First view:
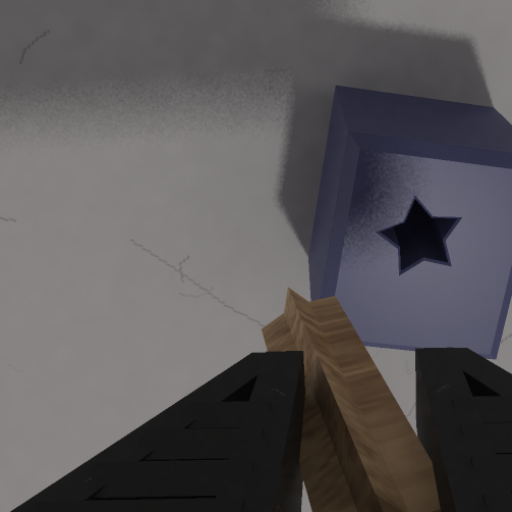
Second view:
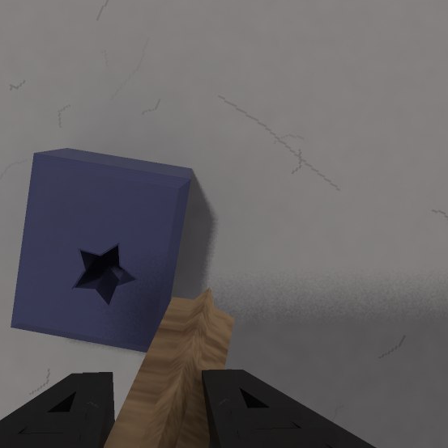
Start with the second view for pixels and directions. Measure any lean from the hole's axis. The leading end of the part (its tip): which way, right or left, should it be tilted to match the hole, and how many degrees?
Left, 8°
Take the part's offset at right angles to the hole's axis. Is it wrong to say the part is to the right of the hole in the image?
No
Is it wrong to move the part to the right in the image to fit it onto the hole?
Yes
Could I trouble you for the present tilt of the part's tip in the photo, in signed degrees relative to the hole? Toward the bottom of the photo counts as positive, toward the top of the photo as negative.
-8°
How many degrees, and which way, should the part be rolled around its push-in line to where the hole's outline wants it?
11° clockwise.
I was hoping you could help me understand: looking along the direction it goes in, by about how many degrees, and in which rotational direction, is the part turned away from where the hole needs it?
11° counterclockwise
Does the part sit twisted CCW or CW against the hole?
It sits twisted 11° CCW.
